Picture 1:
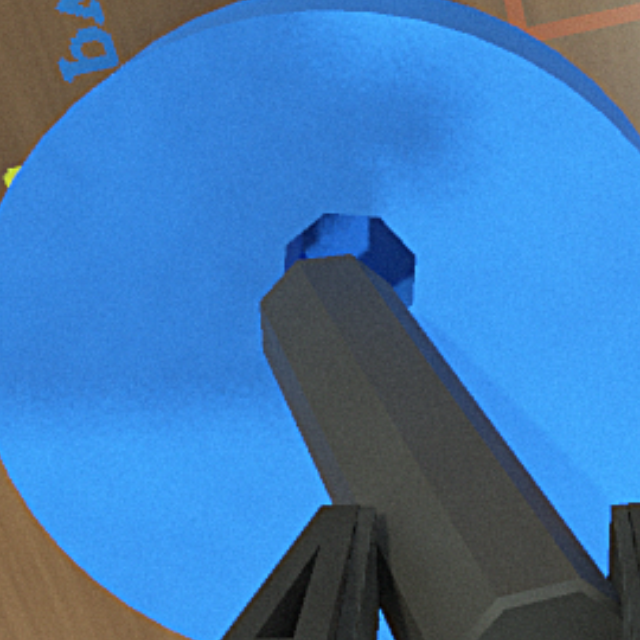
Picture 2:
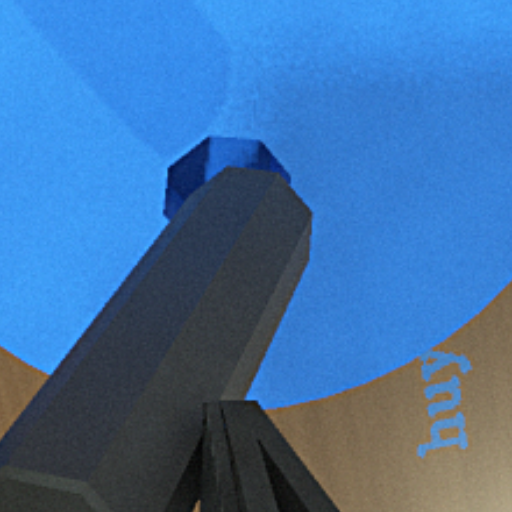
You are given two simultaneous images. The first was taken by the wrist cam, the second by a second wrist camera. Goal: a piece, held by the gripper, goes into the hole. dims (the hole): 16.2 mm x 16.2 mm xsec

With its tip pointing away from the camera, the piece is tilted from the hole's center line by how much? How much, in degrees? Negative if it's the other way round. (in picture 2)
7
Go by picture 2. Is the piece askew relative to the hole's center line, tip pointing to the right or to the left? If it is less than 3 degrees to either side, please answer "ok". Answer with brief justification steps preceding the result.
Tip at (250, 225)
50 mm back along its center line: (117, 443)
If it were straight, that would be at (323, 470)
The difference has a component of 191.0 px to the left
At about 11.72 px/mm, that's 191.0 / 11.72 = 16.3 mm
Its back end leans asin(16.3 / 50) = 19° that way, so its tip points to the right
Answer: Right
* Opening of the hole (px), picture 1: (349, 275)
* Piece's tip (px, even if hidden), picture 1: (325, 315)
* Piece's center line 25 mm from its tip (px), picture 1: (383, 413)
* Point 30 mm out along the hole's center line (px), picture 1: (318, 384)
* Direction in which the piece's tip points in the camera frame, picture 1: [-0.40, -0.36, 0.84]
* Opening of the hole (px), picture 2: (226, 195)
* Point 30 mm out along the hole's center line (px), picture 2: (256, 304)
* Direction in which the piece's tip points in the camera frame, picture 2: [0.29, -0.33, 0.90]
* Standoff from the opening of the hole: 10.9 mm
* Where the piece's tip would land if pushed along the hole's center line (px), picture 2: (240, 191)
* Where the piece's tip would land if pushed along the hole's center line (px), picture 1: (336, 280)
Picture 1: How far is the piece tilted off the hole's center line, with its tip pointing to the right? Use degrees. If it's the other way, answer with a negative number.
-20
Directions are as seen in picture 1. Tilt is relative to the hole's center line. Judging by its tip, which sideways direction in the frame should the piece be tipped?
Right
